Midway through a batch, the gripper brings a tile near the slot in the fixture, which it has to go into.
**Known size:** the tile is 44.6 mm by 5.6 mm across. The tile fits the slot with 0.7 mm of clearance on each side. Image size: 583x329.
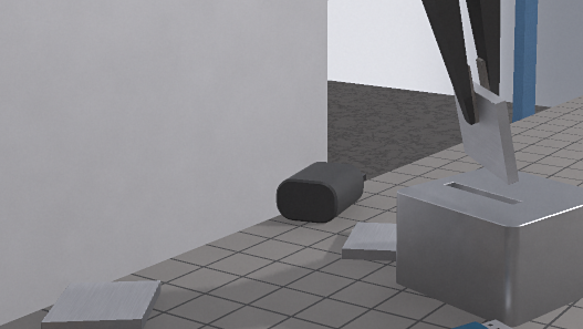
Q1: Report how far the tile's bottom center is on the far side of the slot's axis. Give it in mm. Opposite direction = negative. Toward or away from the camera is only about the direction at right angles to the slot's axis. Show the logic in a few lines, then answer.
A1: Bottom at (490, 166), slot at (482, 192)
Gap along the axis ≈ 14.2 mm
Pushed straight in, it lands at (490, 195)
Its miss has a component of 2.7 px closer to the camera
Scale that way ≈ 0.59 px/mm
Offset = 2.7 / 0.59 = 4.6 mm
Final answer: -4.6

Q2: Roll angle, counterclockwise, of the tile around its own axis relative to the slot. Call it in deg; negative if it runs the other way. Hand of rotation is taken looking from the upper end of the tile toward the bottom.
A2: -20

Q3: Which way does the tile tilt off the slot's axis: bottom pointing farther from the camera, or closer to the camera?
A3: Farther

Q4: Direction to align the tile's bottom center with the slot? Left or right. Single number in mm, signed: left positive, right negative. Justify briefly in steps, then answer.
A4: Bottom at (490, 166), slot at (482, 192)
Gap along the axis ≈ 14.2 mm
Pushed straight in, it lands at (490, 195)
Its miss has a component of 8.3 px right
Scale that way ≈ 2.07 px/mm
Offset = 8.3 / 2.07 = 4.0 mm
Final answer: +4.0

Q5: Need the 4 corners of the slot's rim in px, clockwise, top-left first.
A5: (443, 184), (453, 181), (522, 201), (512, 204)

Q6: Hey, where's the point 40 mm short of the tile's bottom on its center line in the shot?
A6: (477, 90)

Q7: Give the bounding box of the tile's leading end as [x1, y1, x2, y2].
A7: [464, 149, 519, 185]

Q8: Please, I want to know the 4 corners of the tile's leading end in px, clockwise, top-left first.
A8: (464, 153), (474, 149), (519, 181), (508, 185)

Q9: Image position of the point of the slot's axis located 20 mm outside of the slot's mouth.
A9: (482, 152)

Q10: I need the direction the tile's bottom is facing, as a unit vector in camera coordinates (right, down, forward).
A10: [0.16, 0.93, 0.33]
